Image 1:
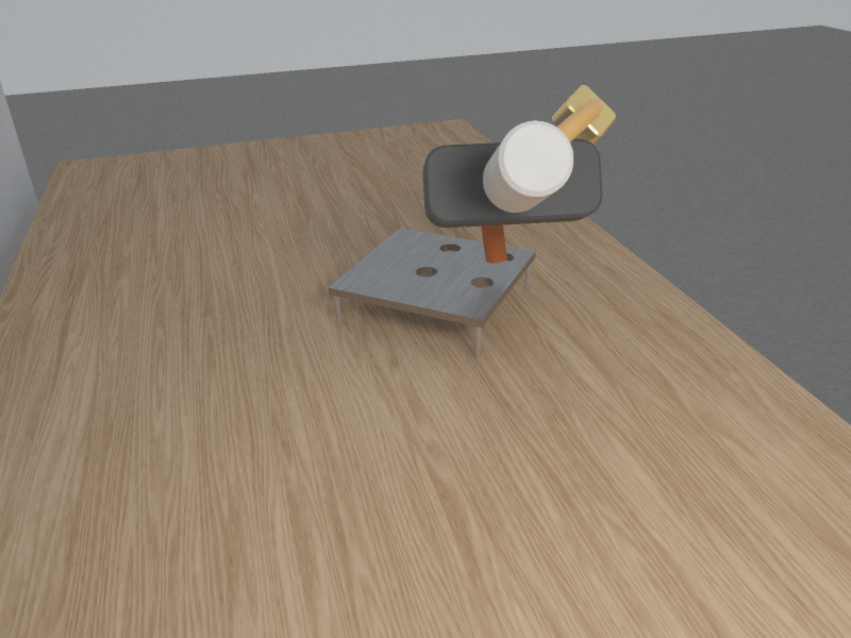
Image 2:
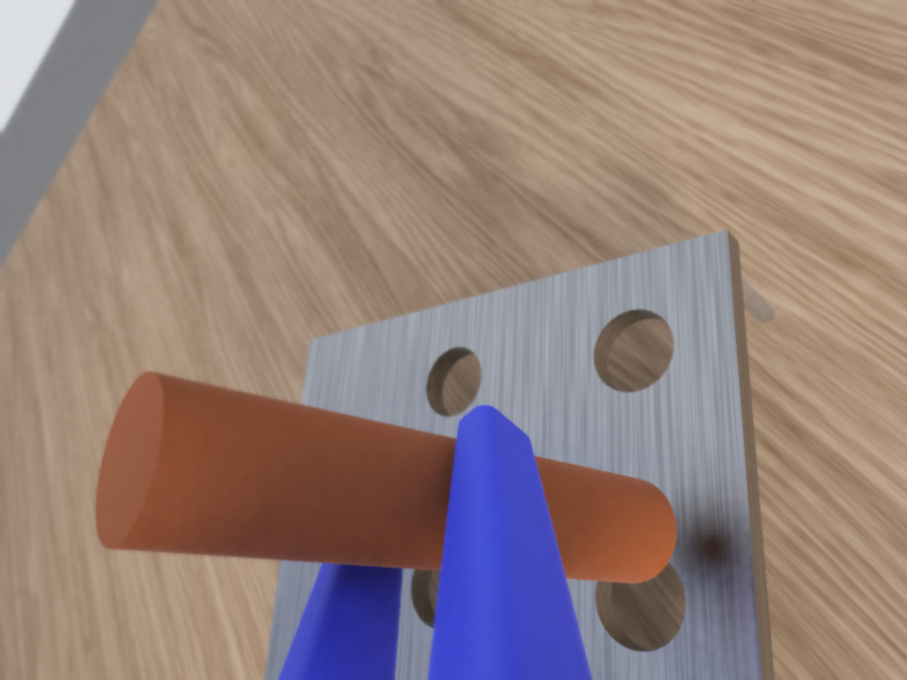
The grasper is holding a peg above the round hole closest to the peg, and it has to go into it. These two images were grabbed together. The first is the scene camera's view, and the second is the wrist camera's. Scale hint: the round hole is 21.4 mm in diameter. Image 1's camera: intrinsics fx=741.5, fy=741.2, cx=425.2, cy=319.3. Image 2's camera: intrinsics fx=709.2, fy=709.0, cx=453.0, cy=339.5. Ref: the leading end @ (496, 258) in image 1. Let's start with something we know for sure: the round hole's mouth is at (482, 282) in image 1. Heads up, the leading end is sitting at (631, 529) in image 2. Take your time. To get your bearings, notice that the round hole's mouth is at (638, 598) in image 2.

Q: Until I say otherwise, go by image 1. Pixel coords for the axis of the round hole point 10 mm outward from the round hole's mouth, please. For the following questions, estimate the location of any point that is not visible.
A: (482, 272)

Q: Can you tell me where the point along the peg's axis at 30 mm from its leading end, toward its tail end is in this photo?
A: (492, 228)

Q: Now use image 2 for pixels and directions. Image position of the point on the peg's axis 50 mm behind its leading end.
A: (437, 501)

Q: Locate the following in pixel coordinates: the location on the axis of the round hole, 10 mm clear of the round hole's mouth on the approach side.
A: (616, 597)

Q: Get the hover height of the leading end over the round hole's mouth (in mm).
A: 20.3 mm

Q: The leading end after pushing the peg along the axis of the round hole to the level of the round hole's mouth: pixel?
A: (674, 538)

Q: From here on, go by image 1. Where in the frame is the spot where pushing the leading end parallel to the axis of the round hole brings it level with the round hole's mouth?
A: (495, 278)

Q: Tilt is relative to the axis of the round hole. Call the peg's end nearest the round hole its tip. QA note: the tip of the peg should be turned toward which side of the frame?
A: Left

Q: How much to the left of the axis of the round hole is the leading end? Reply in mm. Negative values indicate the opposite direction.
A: -12.6

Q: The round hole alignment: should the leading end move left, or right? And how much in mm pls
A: left, 12.6 mm

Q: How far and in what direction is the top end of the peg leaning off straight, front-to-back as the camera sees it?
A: 2° away from the camera

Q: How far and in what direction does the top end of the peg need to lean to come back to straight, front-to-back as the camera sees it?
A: 2° toward the camera

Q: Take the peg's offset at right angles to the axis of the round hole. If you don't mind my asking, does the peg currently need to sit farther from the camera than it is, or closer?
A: closer

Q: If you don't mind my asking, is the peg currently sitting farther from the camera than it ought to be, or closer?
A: farther

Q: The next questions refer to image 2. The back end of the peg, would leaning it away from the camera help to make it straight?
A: No

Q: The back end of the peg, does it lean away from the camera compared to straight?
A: Yes
